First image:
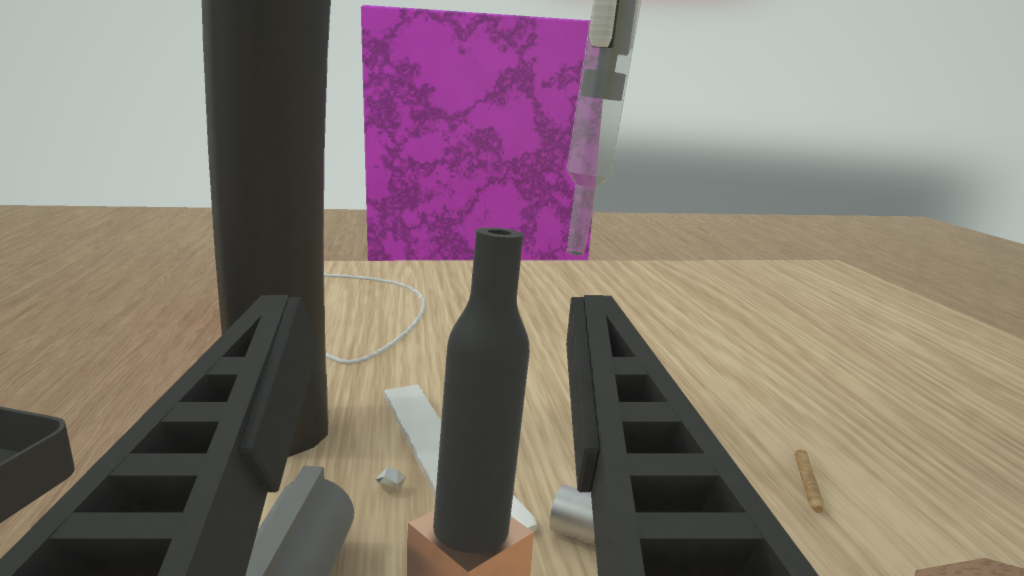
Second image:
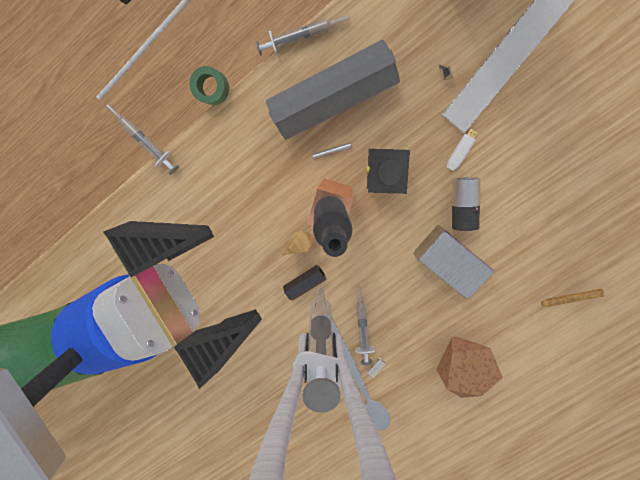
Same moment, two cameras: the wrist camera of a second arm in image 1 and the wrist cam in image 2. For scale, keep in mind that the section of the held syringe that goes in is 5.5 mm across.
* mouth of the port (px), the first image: (499, 232)
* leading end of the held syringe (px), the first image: (575, 253)
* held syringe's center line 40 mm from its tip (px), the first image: (602, 92)
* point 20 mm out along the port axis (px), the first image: (506, 162)
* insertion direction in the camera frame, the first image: [-0.10, 0.96, 0.27]
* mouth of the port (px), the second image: (334, 244)
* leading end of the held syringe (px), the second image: (320, 291)
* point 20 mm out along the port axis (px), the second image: (336, 255)
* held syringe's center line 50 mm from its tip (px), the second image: (320, 337)
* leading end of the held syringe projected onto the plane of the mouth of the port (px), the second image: (320, 291)
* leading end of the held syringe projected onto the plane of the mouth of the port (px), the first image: (575, 253)
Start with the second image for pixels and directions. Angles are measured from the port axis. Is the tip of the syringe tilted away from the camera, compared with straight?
No
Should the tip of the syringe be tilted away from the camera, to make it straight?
Yes
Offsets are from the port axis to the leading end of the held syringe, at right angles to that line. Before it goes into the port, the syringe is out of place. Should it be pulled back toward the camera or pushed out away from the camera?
Pulled back
